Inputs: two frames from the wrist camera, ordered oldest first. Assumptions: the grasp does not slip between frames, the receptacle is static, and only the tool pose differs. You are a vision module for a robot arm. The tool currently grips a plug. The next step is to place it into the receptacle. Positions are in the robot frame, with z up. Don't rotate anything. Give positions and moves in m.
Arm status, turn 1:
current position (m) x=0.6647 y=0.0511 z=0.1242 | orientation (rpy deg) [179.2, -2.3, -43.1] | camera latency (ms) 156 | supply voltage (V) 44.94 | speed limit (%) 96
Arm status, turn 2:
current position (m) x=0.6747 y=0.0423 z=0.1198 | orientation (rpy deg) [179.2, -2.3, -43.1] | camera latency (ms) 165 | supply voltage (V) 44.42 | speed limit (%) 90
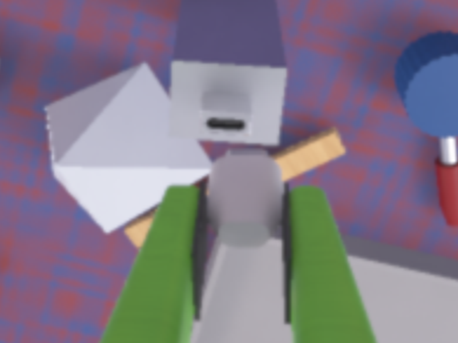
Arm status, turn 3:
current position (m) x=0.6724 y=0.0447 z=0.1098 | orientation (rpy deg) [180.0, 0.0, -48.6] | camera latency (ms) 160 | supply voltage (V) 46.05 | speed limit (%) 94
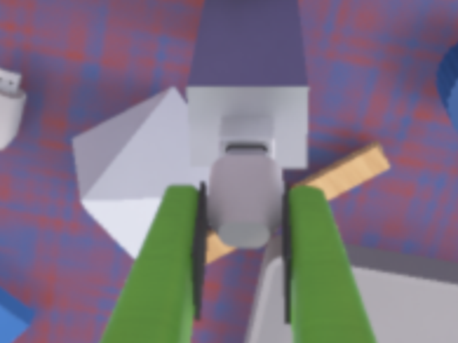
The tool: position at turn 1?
x=0.6647 y=0.0511 z=0.1242
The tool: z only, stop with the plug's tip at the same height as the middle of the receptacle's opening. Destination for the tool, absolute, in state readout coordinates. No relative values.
x=0.6724 y=0.0447 z=0.1084
